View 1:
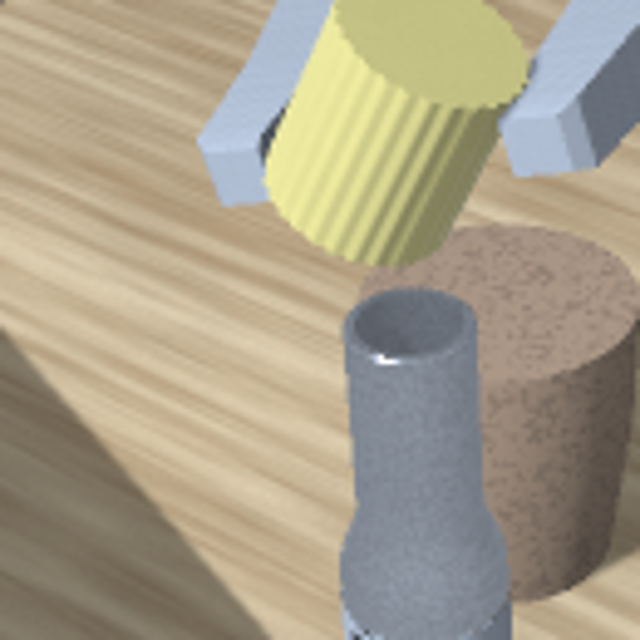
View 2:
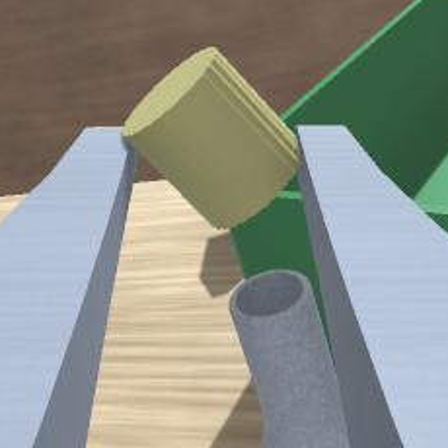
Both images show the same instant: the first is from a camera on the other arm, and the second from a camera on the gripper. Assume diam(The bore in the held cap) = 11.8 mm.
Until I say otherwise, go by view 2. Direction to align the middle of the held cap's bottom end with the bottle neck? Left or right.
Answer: left

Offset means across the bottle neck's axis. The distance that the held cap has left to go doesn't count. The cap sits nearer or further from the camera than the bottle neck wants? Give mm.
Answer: Further, 3.6 mm.

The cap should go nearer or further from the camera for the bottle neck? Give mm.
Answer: Nearer, 3.6 mm.

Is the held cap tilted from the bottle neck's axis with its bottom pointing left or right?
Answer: right

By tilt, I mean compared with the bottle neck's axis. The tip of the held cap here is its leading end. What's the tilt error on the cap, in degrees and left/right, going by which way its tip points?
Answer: 25° right
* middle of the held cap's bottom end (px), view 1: (357, 195)
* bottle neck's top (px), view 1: (409, 322)
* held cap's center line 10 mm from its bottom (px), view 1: (401, 105)
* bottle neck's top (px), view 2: (269, 294)
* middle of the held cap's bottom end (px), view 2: (256, 183)
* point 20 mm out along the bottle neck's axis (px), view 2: (229, 162)
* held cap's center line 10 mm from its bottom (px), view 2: (205, 130)
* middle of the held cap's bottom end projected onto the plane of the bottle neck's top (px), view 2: (283, 274)
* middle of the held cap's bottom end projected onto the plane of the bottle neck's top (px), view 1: (368, 343)
